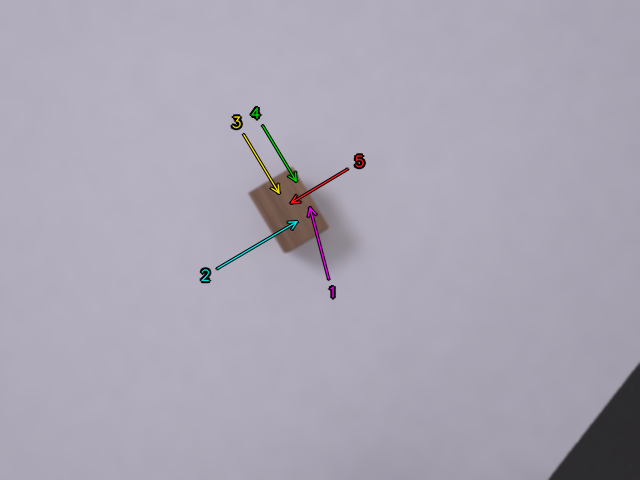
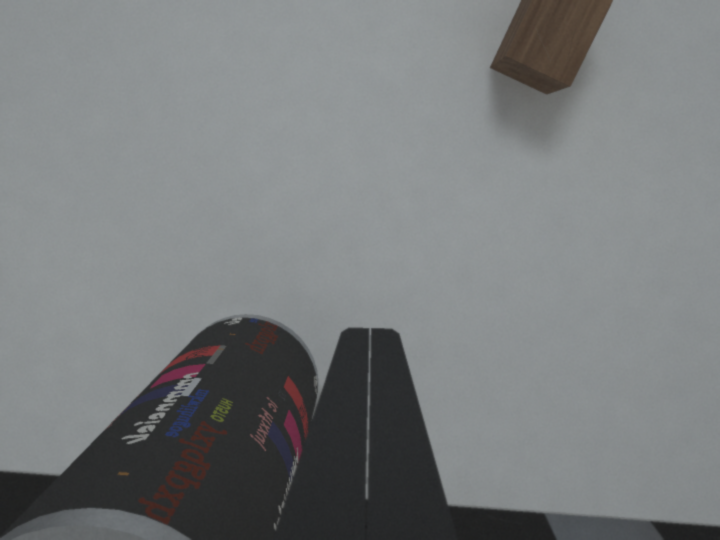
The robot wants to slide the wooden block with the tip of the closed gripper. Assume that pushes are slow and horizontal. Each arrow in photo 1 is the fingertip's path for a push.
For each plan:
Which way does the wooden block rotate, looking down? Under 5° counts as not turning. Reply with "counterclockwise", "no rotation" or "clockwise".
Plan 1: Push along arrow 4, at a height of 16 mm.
clockwise
